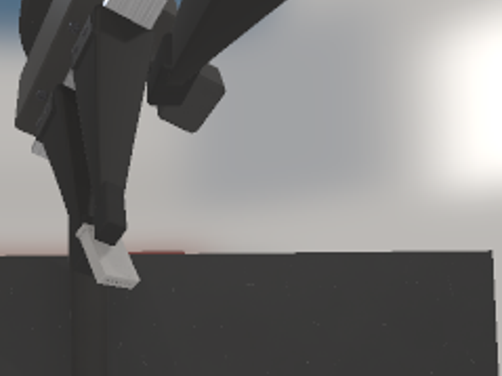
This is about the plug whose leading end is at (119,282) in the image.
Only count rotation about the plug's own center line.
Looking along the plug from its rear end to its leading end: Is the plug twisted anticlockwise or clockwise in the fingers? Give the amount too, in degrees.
anticlockwise, 5.3 degrees

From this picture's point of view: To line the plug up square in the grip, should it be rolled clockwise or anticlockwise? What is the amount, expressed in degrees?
anticlockwise, 5.3 degrees
